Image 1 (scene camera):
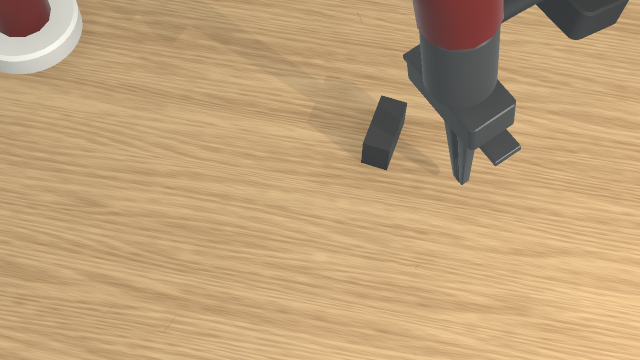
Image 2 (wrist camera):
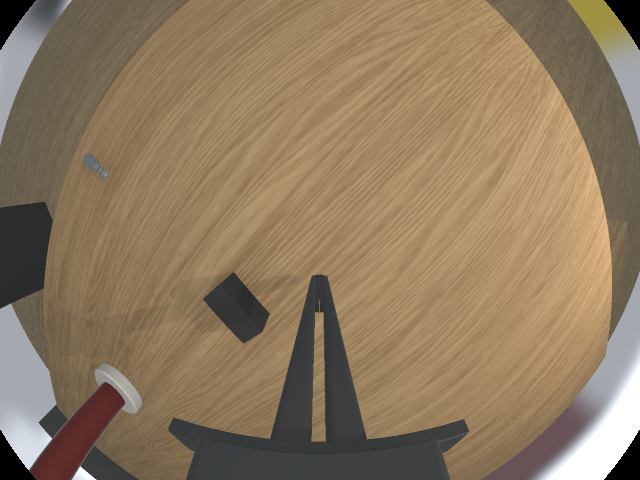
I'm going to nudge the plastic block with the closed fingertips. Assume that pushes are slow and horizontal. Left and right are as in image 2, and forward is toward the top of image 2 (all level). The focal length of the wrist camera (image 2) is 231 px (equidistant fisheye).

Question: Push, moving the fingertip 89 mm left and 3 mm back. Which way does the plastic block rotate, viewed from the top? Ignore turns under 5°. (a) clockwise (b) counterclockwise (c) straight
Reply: b

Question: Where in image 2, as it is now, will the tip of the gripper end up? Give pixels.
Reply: [204, 278]
